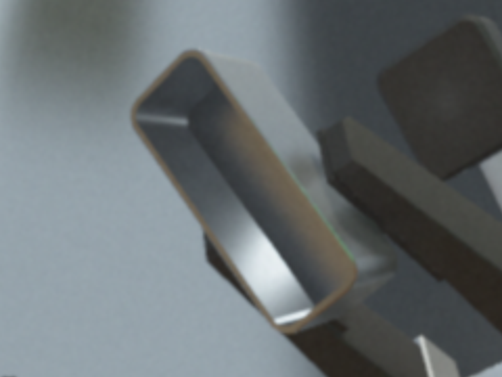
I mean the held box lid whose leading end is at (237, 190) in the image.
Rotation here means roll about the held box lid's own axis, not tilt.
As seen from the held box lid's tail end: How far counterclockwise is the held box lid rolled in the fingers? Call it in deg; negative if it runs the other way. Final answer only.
-9

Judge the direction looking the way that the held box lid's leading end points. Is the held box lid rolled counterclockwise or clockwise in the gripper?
Clockwise

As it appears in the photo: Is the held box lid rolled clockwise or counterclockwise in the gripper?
Counterclockwise
